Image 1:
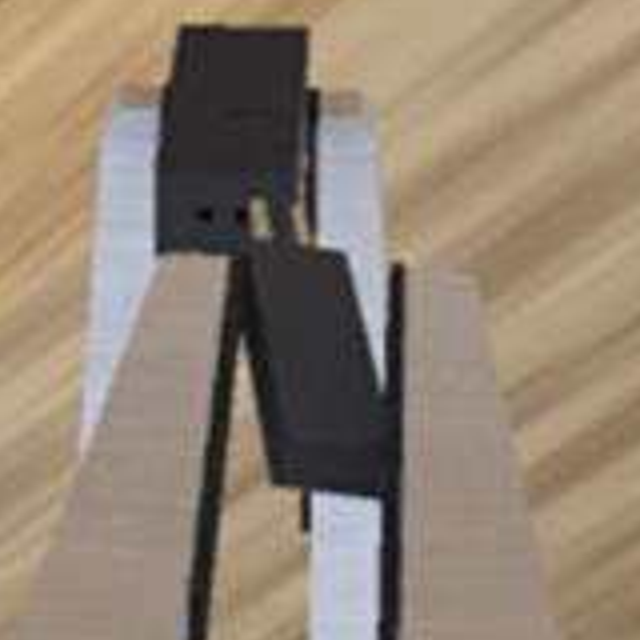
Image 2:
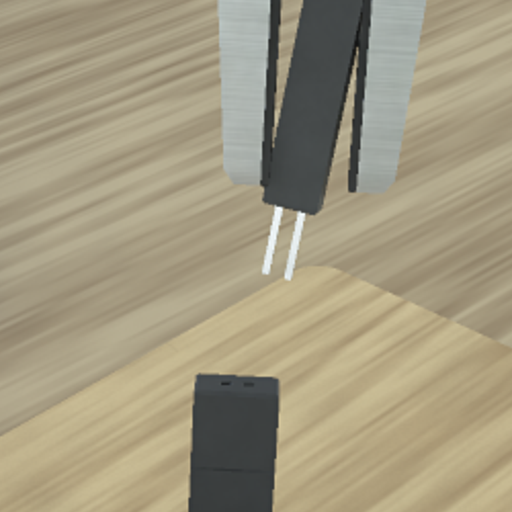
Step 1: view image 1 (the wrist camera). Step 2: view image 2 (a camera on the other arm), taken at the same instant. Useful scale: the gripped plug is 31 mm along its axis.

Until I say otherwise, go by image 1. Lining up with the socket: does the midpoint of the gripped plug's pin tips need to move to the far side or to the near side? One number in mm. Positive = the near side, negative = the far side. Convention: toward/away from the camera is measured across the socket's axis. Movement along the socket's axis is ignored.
-6.3
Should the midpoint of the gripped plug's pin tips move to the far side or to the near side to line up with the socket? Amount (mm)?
6.3 mm to the far side
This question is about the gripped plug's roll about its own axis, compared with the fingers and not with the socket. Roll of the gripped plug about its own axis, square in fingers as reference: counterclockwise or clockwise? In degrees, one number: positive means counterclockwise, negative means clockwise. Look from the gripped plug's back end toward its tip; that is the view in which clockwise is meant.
-9
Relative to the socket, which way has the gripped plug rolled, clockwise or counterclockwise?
Clockwise
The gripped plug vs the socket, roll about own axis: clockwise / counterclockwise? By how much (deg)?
12° clockwise
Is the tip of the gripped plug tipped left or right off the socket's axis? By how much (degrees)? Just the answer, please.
8° left
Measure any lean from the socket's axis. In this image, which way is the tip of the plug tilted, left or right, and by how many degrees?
Left, 8 degrees
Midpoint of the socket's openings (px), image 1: (225, 216)
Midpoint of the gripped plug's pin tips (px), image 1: (275, 208)
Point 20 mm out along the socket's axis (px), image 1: (206, 365)
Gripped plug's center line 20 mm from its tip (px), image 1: (312, 370)
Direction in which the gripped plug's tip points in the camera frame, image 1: [-0.09, -0.47, 0.88]
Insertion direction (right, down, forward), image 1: [0.05, -0.46, 0.89]
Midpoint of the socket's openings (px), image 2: (237, 383)
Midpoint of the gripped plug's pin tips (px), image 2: (277, 275)
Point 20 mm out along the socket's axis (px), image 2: (247, 200)
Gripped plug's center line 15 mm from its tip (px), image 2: (306, 139)
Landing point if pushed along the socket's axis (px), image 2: (271, 369)
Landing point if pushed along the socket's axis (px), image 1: (282, 134)
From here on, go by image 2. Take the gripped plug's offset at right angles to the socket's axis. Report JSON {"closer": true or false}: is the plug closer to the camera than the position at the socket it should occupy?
{"closer": false}
